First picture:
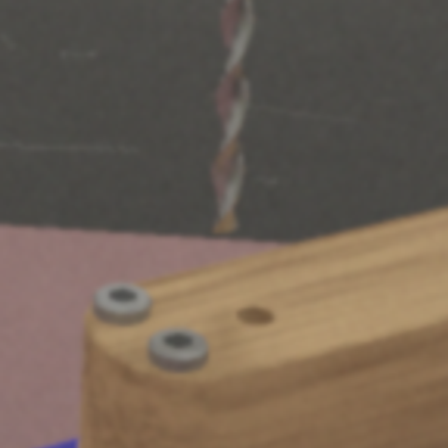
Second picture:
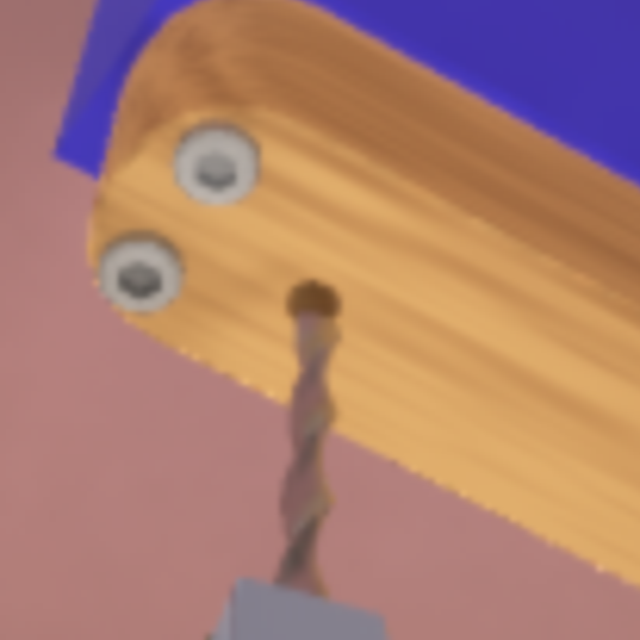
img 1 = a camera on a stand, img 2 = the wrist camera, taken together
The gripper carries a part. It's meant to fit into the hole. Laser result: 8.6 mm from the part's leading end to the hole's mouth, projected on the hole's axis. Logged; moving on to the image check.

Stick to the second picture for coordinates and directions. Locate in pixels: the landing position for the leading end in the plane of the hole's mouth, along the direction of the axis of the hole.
[324, 253]

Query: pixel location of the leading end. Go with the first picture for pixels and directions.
[224, 228]

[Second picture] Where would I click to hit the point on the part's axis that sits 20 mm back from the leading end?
[306, 521]

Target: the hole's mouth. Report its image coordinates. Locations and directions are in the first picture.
[255, 316]

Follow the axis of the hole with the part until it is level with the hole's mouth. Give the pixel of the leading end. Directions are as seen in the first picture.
[220, 302]

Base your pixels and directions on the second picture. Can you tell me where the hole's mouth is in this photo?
[313, 304]

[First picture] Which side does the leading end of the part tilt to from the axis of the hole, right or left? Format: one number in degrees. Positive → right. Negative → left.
0

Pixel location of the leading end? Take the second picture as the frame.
[319, 324]

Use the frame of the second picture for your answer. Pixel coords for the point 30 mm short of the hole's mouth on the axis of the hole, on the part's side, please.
[291, 594]

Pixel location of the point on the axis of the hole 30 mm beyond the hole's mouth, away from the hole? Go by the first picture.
[272, 51]

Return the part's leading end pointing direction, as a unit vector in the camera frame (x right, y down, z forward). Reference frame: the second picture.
[0.01, -0.42, 0.91]
